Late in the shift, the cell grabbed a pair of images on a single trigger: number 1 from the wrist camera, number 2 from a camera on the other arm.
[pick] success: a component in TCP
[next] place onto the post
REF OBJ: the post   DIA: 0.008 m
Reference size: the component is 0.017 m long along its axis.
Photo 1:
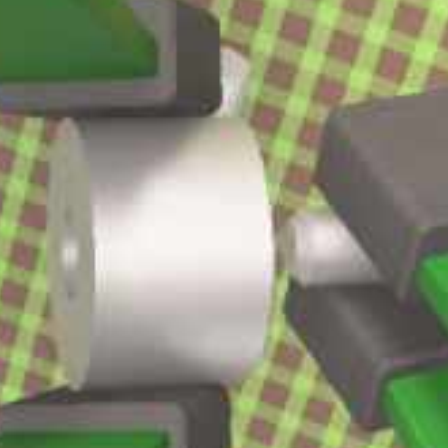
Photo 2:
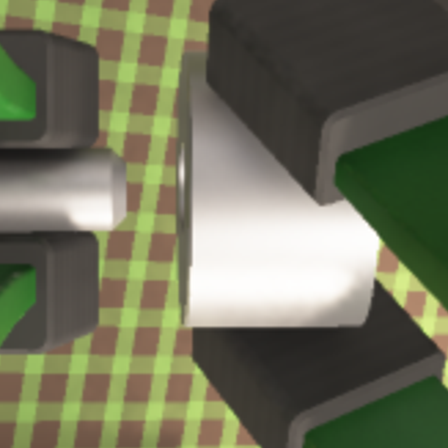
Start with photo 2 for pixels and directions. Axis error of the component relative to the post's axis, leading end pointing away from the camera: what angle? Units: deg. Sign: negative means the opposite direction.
0
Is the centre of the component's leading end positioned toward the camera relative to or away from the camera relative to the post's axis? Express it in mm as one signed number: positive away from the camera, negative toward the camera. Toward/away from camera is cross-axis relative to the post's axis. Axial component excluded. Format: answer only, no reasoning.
0.0
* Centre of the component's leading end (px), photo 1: (238, 248)
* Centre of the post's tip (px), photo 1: (289, 247)
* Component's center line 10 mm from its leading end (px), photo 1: (139, 251)
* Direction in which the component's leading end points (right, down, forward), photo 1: [0.95, -0.03, 0.32]
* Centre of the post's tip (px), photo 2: (126, 189)
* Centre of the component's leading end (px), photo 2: (182, 189)
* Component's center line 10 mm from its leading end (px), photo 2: (286, 189)
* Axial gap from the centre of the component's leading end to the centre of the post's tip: 5.3 mm
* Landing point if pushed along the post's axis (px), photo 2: (126, 189)
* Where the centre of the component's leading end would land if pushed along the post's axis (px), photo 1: (289, 247)
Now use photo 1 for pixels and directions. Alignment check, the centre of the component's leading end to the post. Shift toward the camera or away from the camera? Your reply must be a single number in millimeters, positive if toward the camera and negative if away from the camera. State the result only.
0.0
